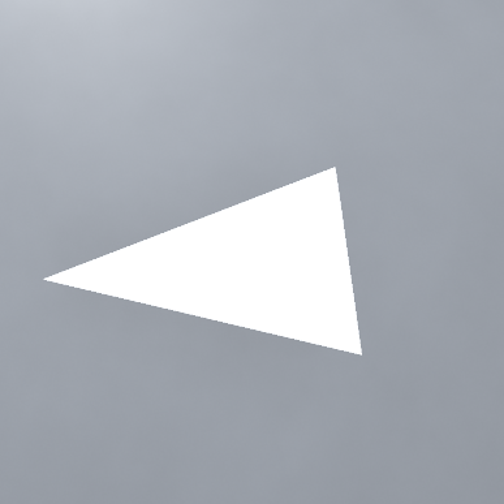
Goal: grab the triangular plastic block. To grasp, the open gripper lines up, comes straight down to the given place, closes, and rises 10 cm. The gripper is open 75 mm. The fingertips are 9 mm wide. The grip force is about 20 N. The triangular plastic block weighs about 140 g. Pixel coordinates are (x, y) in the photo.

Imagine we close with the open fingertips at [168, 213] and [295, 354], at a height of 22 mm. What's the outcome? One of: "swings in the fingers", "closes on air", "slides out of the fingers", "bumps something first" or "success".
success
